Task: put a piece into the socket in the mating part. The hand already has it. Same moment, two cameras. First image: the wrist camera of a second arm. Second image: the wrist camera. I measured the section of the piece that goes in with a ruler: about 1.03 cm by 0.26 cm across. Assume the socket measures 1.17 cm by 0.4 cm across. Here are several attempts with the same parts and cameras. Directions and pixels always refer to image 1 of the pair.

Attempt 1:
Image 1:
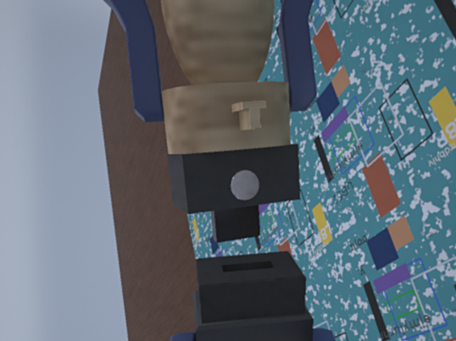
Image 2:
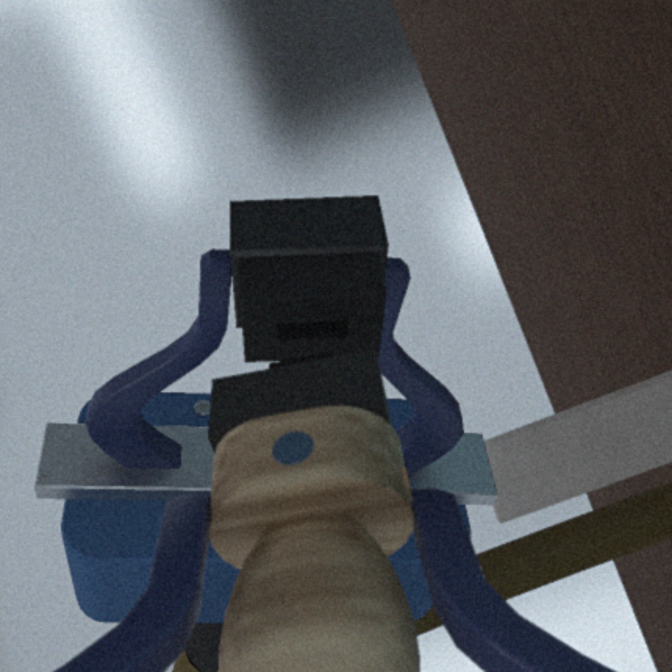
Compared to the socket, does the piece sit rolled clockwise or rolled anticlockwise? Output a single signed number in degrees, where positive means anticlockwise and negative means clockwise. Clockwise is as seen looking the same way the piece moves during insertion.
+12

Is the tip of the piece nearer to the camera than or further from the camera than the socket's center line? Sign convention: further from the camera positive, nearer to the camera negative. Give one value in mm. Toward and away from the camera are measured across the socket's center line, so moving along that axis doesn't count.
0

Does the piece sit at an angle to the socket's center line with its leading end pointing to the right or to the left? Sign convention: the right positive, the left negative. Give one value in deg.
+2

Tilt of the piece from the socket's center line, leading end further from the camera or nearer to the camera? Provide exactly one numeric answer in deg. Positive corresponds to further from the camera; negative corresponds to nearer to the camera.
-6
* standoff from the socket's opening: 7 mm

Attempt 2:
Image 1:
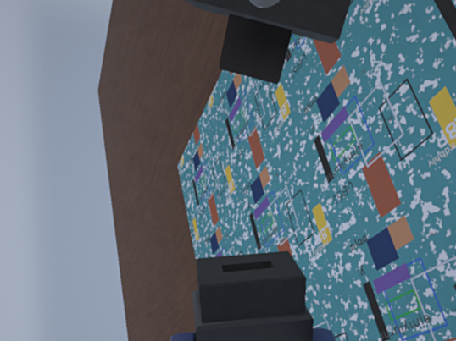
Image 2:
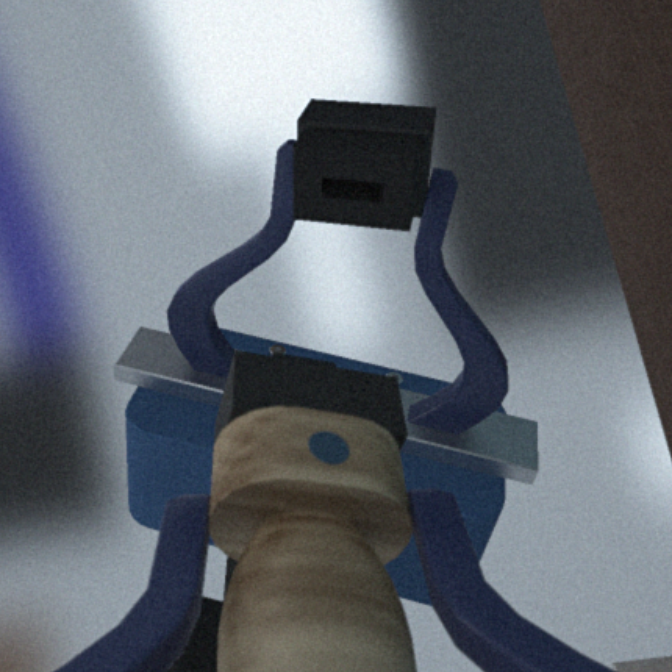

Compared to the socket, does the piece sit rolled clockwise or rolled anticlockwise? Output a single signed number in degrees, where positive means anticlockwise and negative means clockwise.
-15

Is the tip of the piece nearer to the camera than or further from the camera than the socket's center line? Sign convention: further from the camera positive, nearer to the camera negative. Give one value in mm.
-12

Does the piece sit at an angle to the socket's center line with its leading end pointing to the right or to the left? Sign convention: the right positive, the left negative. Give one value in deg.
-15

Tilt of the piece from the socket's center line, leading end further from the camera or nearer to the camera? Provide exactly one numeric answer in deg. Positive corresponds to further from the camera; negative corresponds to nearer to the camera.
+3
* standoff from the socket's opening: 40 mm
